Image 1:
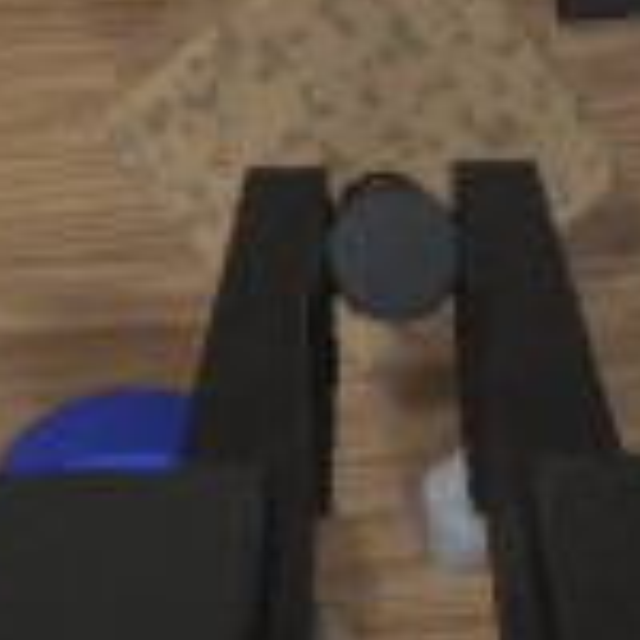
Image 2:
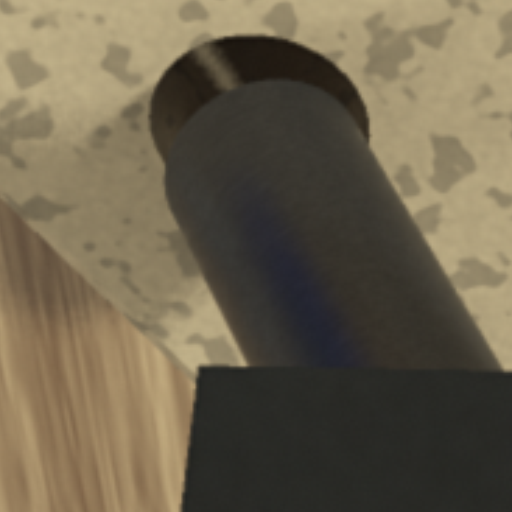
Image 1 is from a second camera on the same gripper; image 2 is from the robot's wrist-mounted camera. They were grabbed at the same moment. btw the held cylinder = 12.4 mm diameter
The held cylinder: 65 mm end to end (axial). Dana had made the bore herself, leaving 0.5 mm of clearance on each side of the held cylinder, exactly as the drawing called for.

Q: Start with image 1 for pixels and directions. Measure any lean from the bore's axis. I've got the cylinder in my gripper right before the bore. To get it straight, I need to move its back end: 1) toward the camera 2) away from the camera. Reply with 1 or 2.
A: 2

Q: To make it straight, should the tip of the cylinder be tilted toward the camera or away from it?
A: The tip should be tilted 21° toward the camera.

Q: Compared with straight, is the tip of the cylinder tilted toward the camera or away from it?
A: The tip is tilted 21° away from the camera.
